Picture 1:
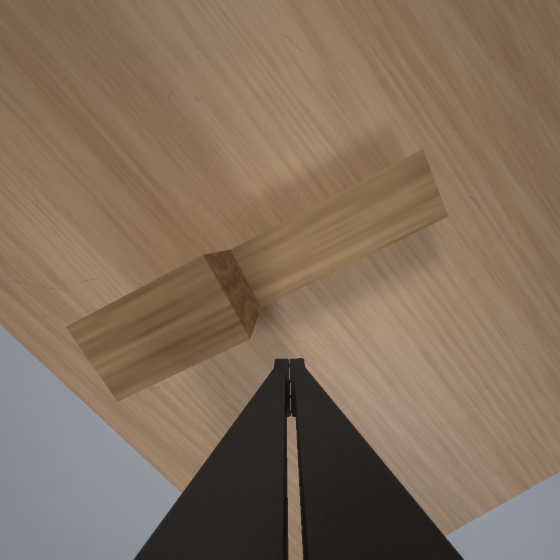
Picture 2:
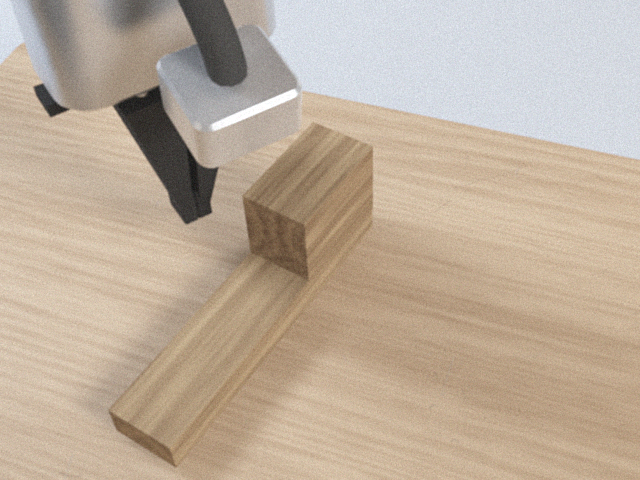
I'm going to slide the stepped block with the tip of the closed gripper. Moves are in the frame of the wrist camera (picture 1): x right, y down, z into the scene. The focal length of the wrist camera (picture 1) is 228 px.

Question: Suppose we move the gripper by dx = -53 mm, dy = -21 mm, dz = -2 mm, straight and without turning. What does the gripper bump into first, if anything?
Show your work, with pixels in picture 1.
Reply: Path of the gripper's tip: (289, 374) to (185, 335)
Height above the table: 28 mm to 28 mm
After 27 mm, a finger hits the stepped block at (192, 365).
Answer: The stepped block

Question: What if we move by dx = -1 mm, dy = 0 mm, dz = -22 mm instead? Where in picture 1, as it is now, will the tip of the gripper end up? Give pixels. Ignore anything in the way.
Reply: (290, 396)

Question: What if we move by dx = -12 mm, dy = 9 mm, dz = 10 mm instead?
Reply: (266, 382)

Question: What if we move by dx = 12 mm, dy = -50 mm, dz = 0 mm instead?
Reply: (313, 276)

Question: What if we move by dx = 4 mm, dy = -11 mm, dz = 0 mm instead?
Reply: (298, 353)

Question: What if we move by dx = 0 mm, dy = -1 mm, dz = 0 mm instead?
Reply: (289, 373)

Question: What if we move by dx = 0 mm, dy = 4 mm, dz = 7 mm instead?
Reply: (289, 375)
